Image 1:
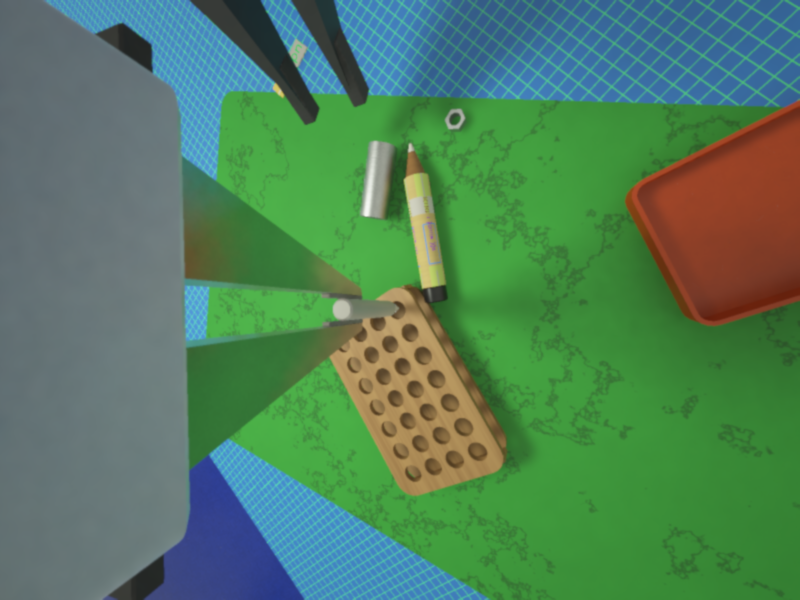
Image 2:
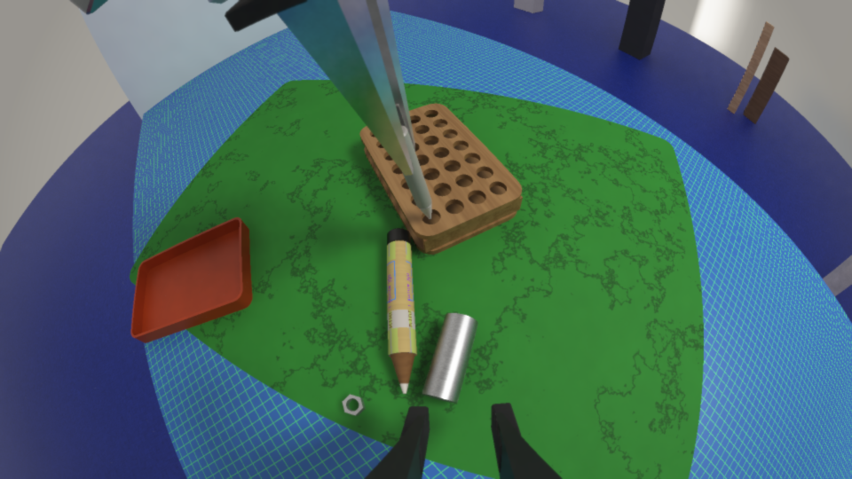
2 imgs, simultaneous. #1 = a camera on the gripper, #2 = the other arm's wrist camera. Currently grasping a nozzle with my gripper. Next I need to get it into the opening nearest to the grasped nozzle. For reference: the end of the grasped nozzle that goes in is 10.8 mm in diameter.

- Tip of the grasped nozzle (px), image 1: (397, 308)
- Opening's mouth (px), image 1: (396, 310)
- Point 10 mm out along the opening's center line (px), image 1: (391, 311)
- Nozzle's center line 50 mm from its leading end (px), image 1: (372, 308)
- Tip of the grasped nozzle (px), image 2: (429, 217)
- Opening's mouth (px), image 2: (431, 216)
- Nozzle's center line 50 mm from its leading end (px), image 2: (414, 177)
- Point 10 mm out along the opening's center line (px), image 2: (430, 208)
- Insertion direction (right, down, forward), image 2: [0.08, 0.54, 0.84]
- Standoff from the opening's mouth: 0 mm
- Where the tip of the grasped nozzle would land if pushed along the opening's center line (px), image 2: (429, 218)
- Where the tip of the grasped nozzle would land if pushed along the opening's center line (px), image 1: (397, 308)

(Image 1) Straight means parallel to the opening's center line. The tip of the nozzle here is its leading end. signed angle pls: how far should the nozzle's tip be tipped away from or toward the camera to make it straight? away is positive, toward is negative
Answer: -8°

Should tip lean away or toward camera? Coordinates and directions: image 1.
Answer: toward

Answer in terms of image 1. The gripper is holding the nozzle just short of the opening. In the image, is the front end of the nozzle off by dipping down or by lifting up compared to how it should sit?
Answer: down

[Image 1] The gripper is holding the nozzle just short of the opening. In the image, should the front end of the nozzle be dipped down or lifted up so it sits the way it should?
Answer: up

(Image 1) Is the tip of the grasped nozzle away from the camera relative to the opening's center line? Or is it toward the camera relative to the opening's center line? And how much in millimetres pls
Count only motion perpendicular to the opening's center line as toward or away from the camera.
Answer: Toward, 1 mm
